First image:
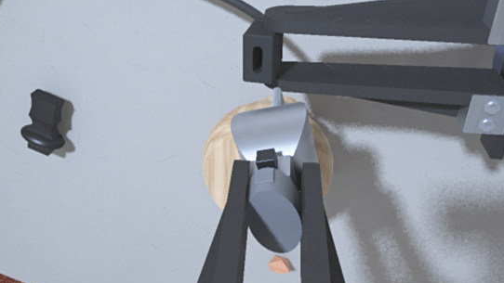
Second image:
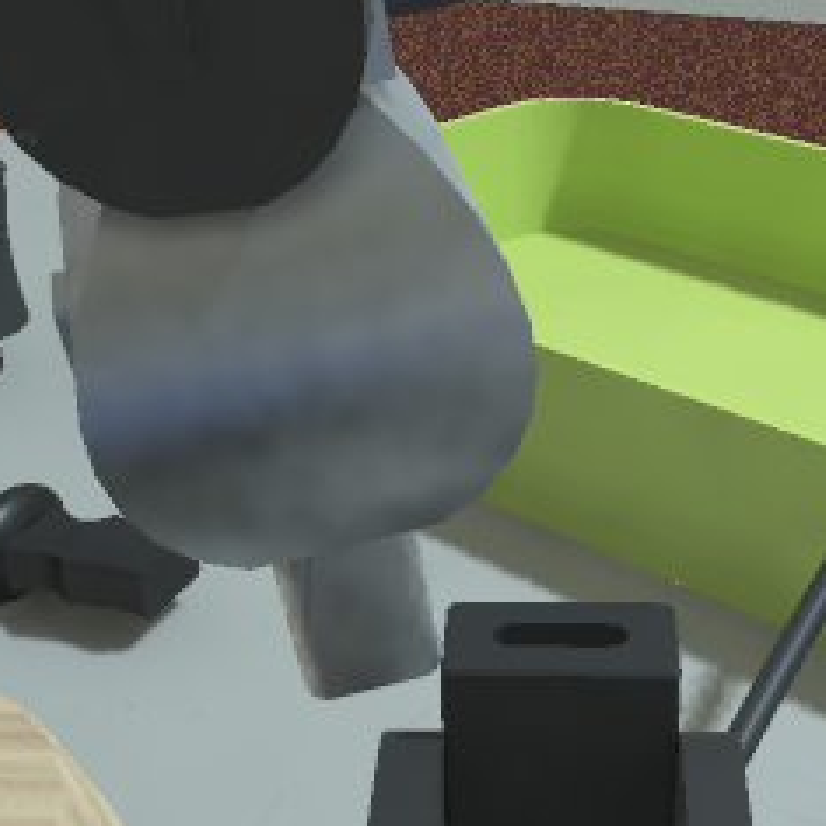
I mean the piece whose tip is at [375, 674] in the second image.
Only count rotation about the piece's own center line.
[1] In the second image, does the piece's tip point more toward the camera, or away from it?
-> Away
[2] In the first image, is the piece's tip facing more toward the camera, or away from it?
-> Away
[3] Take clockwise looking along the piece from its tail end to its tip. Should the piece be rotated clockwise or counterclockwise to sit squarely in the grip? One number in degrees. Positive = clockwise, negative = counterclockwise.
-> 14
